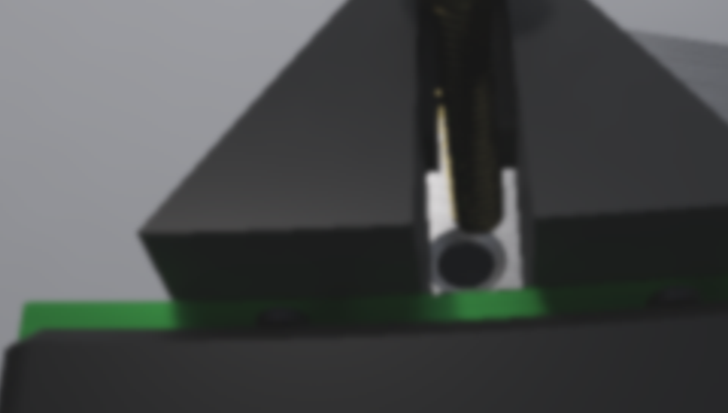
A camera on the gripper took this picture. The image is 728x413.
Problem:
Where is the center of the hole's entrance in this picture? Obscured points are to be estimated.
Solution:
[465, 260]
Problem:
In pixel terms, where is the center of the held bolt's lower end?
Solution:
[478, 215]
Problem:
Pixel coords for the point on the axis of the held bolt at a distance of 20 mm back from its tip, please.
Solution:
[471, 125]
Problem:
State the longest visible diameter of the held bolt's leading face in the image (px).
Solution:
53
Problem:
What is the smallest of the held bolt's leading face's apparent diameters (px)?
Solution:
42
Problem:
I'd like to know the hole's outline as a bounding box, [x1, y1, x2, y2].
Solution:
[436, 235, 495, 285]
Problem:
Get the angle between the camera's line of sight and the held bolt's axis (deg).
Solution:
36.1
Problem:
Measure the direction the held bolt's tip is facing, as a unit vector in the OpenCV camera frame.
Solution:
[0.02, 0.71, 0.71]
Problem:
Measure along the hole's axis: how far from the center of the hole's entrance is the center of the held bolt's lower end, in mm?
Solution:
11.8 mm
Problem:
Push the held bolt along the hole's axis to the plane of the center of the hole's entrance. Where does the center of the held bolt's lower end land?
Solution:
[481, 259]
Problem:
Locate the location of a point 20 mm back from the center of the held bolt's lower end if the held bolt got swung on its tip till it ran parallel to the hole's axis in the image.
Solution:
[472, 128]
